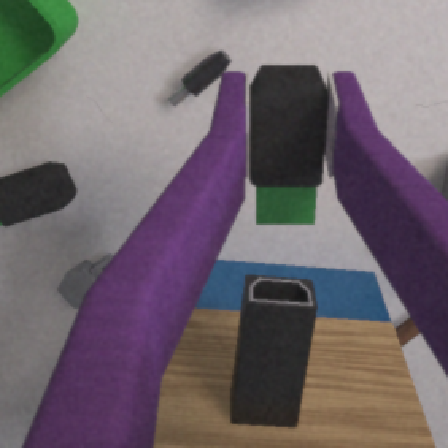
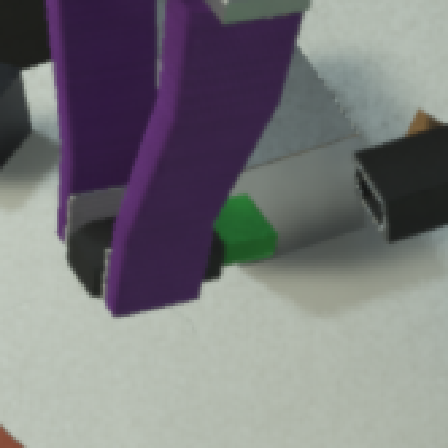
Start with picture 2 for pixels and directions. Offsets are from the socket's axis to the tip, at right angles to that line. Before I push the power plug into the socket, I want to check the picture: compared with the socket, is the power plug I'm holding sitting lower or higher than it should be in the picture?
higher
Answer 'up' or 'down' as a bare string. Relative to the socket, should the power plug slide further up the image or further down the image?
down
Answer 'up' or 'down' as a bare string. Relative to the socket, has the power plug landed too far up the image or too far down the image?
up
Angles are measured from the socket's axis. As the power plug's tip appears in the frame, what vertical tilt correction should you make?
Tip tilted up
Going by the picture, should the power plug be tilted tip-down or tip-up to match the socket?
tip-up
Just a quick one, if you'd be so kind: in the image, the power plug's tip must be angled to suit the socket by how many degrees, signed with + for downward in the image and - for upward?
-5°
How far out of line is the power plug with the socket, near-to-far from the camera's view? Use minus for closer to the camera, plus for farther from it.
-5 mm
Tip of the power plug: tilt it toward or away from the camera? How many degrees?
Toward, 14°
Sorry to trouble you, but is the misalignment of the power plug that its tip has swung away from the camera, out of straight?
Yes
